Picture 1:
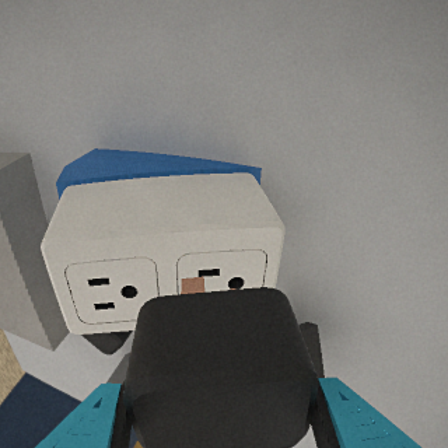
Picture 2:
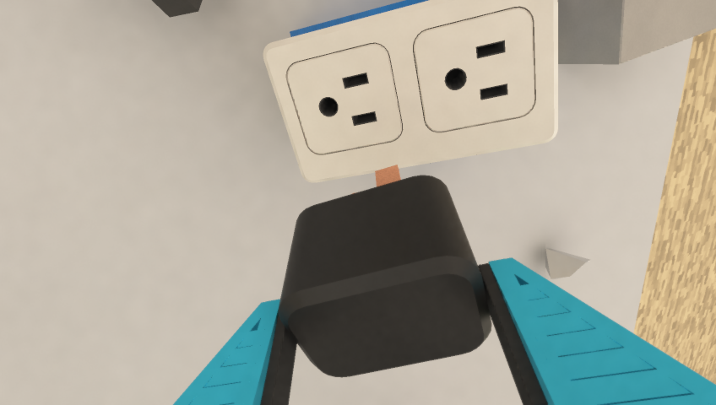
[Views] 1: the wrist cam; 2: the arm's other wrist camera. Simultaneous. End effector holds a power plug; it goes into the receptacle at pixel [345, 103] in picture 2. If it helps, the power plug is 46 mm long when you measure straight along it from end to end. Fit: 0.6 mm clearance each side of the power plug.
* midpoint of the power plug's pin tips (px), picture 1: x=212, y=296
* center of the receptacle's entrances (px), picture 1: x=221, y=284
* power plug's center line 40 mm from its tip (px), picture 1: x=221, y=403
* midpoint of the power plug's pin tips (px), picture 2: x=375, y=192
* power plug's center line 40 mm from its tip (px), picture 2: x=385, y=305
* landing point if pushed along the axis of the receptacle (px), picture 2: x=382, y=156
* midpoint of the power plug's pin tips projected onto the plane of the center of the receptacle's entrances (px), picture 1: x=200, y=241
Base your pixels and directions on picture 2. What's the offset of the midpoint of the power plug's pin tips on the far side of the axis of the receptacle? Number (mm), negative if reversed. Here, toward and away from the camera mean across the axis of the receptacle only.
12.9
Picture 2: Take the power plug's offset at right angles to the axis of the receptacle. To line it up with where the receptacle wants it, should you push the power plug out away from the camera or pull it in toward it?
Pull in
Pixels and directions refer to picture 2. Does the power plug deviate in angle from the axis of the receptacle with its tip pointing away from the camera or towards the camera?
towards
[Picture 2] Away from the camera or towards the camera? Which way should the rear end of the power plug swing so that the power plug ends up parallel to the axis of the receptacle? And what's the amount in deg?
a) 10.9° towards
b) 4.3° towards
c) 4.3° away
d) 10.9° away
b
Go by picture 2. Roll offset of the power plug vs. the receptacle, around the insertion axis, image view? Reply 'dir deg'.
ccw 4.8
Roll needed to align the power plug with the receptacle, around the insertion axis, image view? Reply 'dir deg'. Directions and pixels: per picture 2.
cw 4.8
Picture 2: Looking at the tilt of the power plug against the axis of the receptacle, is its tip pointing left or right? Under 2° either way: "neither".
left
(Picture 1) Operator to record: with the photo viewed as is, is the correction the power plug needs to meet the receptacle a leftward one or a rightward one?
Rightward
